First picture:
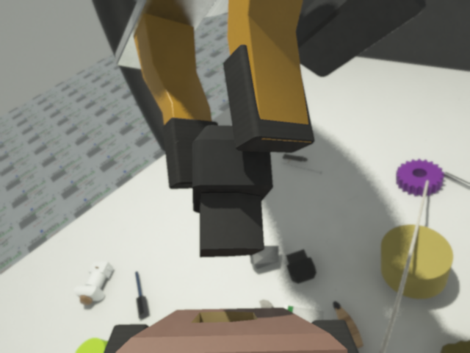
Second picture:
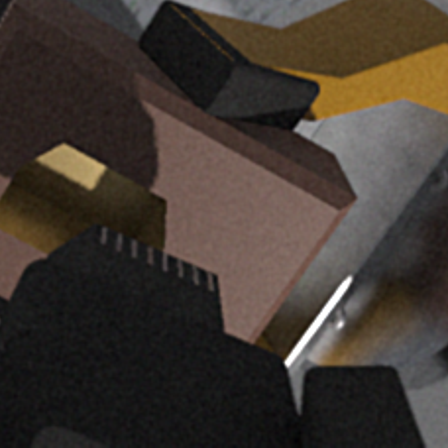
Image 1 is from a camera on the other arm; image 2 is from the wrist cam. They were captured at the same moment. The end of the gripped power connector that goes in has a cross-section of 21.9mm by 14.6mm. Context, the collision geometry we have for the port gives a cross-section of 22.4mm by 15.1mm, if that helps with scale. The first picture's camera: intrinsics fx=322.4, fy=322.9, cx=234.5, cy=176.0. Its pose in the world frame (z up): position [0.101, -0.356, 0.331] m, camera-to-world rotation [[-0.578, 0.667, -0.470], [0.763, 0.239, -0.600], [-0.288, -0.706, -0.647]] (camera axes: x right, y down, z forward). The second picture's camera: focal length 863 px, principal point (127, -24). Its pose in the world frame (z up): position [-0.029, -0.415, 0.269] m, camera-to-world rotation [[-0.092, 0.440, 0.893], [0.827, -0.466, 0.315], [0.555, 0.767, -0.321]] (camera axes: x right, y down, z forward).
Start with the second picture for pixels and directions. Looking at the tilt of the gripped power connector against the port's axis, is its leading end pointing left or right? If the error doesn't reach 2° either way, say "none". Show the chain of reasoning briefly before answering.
Leading end at (130, 298)
20 mm back along its center line: (125, 427)
If it were straight, that would be at (129, 425)
The difference has a component of 3.8 px left
At about 10.67 px/mm, that's 3.8 / 10.67 = 0.4 mm
Its tail end leans asin(0.4 / 20) = 1° that way, so its leading end points right
Answer: none
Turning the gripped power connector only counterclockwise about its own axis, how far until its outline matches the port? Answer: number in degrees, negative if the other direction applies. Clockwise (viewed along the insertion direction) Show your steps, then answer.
Across its leading end, its midline runs from (44, 262) to (215, 334)
Matched to the port, that would run from (48, 254) to (210, 341)
So it's rolled about 6° counterclockwise
Answer: -6
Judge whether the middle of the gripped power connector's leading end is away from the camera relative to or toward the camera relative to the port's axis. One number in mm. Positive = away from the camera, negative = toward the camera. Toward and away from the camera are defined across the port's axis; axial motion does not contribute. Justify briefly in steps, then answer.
The second picture: leading end at (130, 298), port at (87, 217)
The first picture: leading end at (229, 253), port at (225, 316)
Let g be the gap along the axis, d the offset away from the second picture's camera, and s the offset to the right in the second picture
s ≈ 5.9 mm
In the second picture it looks 8.6 mm out along the axis: 0.49 g + 0.87 d - 0.04 s = 8.6
In the first picture it looks 14.2 mm out along the axis: 0.99 g - 0.05 d - 0.09 s = 14.2
Solving: g = 15.0 mm, d = 1.7 mm
Answer: 1.7
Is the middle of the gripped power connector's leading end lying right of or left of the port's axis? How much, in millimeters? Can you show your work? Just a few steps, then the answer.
Leading end at (130, 298), port at (87, 217)
Gap along the axis ≈ 14.9 mm
Pushed straight in, it lands at (130, 231)
Its miss has a component of 44.4 px right
Scale that way ≈ 7.53 px/mm
Offset = 44.4 / 7.53 = 5.9 mm
Answer: right, 5.9 mm
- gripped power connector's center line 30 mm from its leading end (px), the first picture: (226, 142)
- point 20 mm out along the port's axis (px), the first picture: (225, 236)
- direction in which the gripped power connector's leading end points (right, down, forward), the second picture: [0.02, -0.24, 0.97]
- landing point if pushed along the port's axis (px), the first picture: (230, 319)
